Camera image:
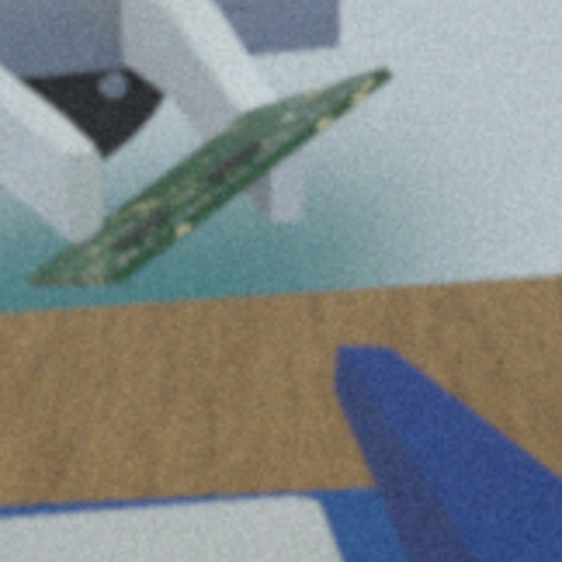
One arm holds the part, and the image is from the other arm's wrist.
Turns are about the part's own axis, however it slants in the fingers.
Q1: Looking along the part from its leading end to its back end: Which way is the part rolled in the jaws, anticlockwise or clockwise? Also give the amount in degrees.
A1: 31° anticlockwise
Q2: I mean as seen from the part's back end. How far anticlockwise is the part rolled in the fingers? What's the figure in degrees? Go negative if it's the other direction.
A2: -31
